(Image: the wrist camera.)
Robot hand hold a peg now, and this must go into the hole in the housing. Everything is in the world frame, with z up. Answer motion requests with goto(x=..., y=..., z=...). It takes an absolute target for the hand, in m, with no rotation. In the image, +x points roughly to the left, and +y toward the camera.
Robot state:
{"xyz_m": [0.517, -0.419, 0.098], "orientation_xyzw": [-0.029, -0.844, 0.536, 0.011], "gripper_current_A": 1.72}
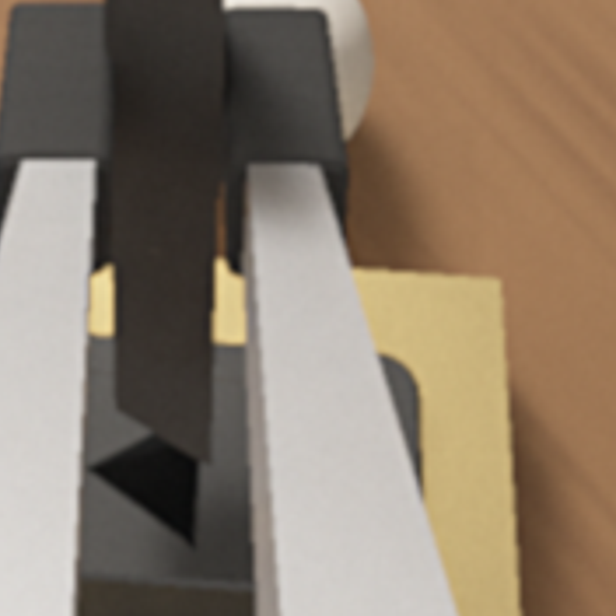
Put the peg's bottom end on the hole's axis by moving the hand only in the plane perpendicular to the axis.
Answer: goto(x=0.518, y=-0.417, z=0.098)

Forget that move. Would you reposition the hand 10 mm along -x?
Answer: goto(x=0.507, y=-0.419, z=0.098)

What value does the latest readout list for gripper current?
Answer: 1.72 A
